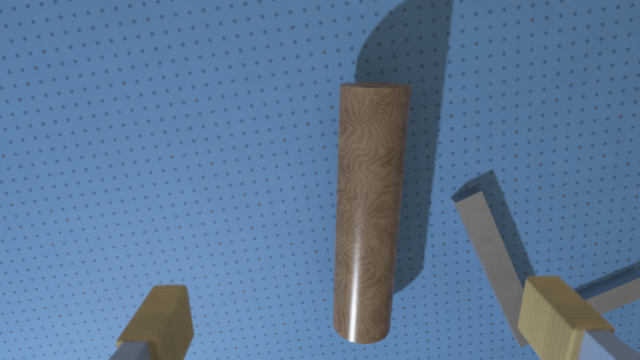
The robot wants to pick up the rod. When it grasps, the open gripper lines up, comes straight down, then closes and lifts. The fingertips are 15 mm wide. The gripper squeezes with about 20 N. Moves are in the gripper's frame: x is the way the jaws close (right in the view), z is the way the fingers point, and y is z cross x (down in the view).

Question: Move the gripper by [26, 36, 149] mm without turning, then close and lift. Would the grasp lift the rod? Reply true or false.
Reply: true

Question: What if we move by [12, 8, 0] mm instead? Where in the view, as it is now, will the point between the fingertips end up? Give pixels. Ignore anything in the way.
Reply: [399, 330]

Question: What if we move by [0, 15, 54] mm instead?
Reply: [343, 255]
